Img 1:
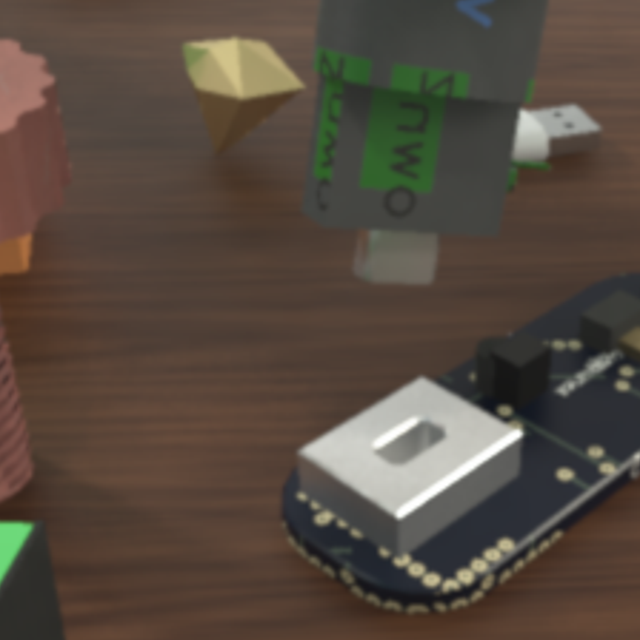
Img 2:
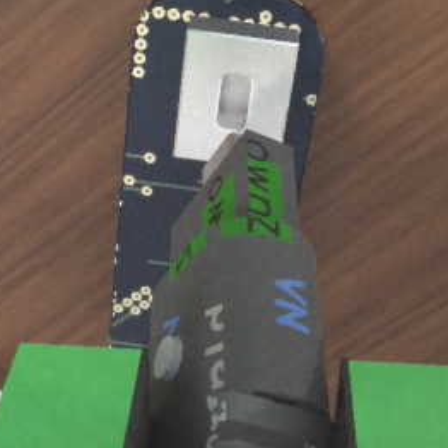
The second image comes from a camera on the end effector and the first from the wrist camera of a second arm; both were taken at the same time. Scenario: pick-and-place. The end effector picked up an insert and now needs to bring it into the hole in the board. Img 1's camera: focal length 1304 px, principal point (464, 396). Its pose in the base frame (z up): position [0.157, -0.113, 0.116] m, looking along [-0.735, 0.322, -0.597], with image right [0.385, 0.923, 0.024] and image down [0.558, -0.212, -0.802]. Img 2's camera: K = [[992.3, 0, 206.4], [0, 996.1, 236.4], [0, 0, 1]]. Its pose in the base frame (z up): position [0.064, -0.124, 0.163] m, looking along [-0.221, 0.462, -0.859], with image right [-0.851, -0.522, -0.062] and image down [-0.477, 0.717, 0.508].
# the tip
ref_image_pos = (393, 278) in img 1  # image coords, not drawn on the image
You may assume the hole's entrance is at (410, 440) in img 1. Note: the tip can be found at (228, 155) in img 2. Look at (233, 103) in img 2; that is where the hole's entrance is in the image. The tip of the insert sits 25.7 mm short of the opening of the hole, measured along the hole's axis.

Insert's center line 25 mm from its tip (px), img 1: (427, 58)
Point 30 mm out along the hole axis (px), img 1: (410, 236)
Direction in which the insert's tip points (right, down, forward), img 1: [-0.17, 0.93, 0.32]
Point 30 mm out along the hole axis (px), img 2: (225, 188)
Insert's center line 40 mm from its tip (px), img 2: (233, 404)
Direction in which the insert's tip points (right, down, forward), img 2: [0.00, -0.76, 0.65]
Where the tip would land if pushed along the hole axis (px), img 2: (235, 85)
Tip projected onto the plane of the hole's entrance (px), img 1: (394, 451)
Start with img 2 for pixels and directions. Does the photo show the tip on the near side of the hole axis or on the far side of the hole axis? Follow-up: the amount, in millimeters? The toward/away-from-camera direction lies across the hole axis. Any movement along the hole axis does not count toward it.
Near side, 3 mm
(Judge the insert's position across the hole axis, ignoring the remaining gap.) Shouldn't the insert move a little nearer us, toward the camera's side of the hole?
No
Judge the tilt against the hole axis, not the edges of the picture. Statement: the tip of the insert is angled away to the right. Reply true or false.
false
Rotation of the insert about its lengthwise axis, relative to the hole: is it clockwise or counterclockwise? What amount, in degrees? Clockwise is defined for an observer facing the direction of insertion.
Clockwise, 22°
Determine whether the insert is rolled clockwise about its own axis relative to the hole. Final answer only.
Yes
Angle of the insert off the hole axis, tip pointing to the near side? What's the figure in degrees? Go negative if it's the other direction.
19
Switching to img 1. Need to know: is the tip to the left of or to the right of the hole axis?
Left
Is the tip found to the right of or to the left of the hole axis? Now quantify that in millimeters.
Left, 2 mm
